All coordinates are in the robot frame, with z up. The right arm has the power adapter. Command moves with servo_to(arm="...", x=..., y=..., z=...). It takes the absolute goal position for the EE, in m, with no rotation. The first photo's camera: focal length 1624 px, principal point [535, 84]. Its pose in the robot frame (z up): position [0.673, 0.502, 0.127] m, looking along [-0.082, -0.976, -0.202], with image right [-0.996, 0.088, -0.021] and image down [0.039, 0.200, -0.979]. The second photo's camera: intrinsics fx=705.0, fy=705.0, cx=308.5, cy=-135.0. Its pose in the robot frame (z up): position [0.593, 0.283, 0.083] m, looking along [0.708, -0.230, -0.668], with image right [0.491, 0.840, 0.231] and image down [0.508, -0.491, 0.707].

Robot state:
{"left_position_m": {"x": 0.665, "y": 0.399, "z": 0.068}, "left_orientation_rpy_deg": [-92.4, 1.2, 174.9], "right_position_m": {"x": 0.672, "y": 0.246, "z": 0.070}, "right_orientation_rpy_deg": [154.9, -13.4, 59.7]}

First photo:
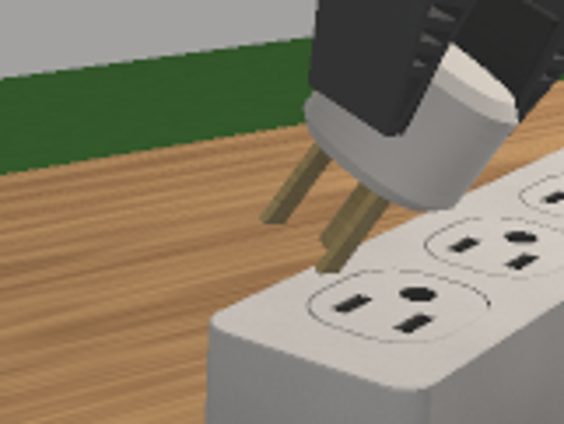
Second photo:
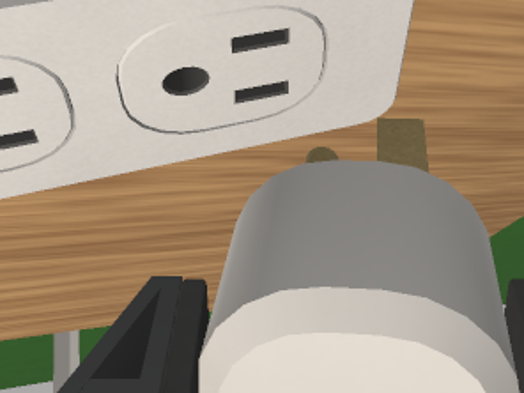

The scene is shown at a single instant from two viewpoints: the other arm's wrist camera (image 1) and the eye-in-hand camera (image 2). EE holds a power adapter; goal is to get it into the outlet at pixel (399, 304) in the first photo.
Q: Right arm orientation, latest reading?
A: [154.9, -13.4, 59.7]
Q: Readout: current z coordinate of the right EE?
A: 0.070 m
